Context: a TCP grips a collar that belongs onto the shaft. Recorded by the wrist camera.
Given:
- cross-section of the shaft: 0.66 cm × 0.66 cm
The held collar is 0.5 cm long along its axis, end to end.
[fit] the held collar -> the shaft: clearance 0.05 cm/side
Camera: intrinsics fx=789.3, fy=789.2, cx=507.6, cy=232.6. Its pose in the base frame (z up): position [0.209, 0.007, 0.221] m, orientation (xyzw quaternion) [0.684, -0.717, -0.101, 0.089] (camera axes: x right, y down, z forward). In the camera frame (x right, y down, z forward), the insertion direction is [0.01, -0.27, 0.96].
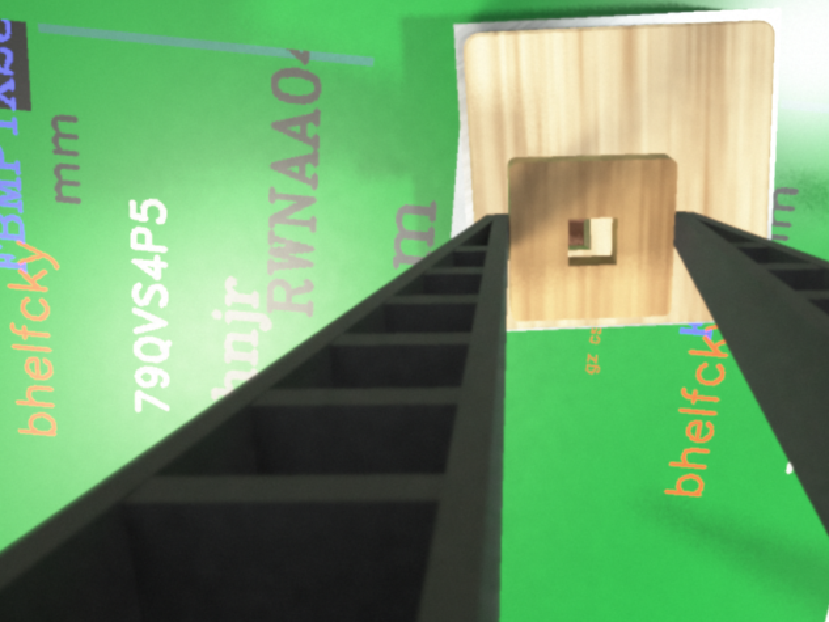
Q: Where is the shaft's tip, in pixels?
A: (571, 233)
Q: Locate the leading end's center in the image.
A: (588, 233)
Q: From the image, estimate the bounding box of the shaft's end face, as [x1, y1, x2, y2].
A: [559, 221, 584, 246]
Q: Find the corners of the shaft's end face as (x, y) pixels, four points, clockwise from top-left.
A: (559, 222), (583, 221), (584, 245), (559, 246)
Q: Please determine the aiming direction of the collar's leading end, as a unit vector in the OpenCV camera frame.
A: [-0.06, -0.29, 0.96]
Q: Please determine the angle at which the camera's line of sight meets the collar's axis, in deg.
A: 19 deg
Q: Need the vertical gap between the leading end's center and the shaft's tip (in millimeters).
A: 5.7 mm
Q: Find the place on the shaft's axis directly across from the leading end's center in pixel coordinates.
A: (574, 243)
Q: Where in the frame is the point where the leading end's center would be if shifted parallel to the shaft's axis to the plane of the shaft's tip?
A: (585, 224)
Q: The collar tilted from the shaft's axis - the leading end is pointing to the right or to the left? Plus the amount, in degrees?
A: left, 3 deg
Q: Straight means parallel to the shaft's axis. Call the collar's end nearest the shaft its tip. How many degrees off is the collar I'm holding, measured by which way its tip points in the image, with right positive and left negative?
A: -3°
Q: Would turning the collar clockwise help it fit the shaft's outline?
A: No.
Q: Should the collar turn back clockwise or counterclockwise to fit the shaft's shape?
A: counterclockwise
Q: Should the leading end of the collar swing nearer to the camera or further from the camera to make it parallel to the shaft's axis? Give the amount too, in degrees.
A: further, 2 deg
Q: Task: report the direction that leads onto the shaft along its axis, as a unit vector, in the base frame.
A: [0.00, 0.00, -1.00]
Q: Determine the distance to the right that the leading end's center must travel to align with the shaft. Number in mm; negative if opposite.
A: -2.6
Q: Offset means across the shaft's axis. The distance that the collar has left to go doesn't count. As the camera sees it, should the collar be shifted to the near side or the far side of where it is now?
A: the far side
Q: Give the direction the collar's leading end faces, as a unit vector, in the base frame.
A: [0.03, 0.07, -1.00]
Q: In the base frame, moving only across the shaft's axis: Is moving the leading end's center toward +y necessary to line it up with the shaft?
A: yes
